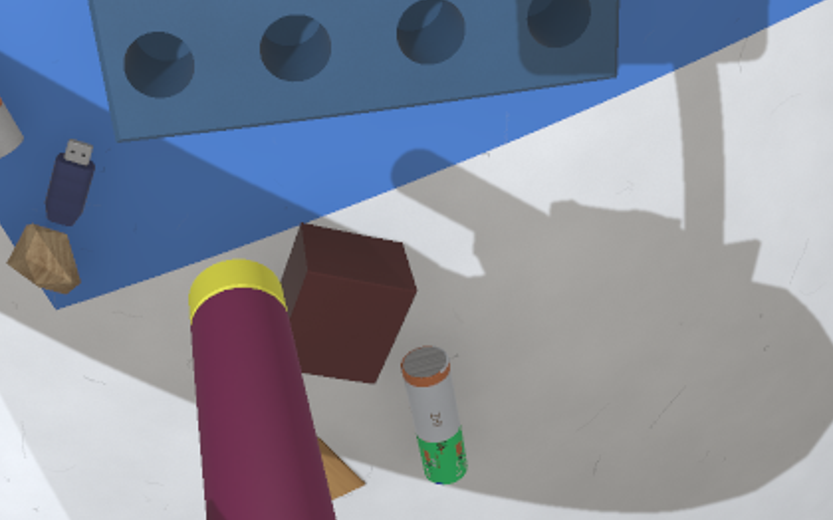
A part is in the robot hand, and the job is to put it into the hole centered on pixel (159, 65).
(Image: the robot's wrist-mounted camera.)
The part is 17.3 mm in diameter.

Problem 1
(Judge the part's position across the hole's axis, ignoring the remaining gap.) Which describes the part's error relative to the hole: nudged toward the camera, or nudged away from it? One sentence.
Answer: It's nudged away from the camera.

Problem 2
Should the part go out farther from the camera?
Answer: No

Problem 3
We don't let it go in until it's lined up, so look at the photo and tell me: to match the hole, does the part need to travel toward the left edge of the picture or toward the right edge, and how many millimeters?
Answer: Toward the left edge, 21 mm

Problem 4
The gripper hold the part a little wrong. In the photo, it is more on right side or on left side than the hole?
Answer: Right side

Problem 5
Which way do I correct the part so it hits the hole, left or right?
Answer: left

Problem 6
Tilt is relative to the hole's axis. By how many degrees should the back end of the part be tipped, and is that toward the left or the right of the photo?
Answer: 5°, toward the left.
